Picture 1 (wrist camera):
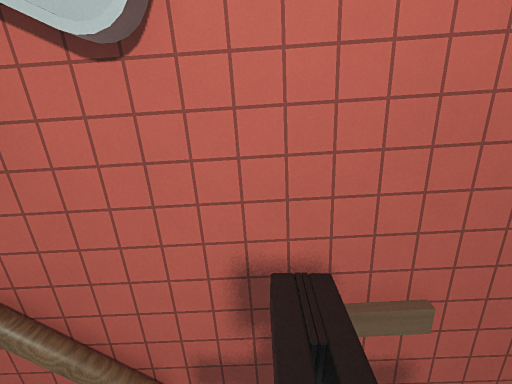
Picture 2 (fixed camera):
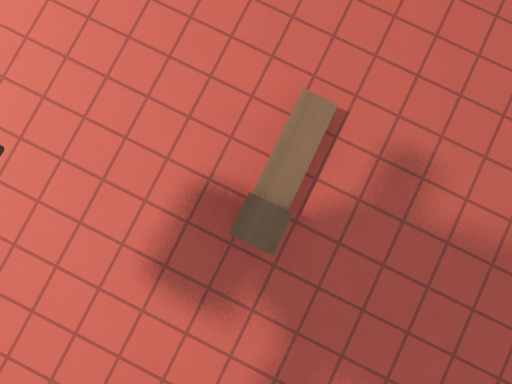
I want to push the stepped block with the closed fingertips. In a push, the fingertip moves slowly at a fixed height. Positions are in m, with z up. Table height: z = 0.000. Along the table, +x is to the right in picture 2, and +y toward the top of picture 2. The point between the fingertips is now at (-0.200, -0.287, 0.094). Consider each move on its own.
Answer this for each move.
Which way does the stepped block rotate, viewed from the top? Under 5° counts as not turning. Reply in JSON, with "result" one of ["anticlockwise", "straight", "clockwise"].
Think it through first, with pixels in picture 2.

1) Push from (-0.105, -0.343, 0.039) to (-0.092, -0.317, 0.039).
Center of mass: (275, 190)
Path: (232, 282) to (255, 233)
The line of the push goes through the center of mass.
That leaves almost no lever to turn it.
Answer: {"result": "straight"}

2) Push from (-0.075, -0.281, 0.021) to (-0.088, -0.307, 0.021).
Center of mass: (275, 190)
Path: (283, 174) to (262, 217)
The line of the push goes through the center of mass.
That leaves almost no lever to turn it.
Answer: {"result": "straight"}

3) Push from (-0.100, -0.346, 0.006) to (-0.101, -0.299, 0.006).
Center of mass: (275, 190)
Path: (244, 276) to (242, 203)
Looking along the push, its line passes 0.022 m left of the center of mass.
Pushing on the left turns it clockwise.
Answer: {"result": "clockwise"}
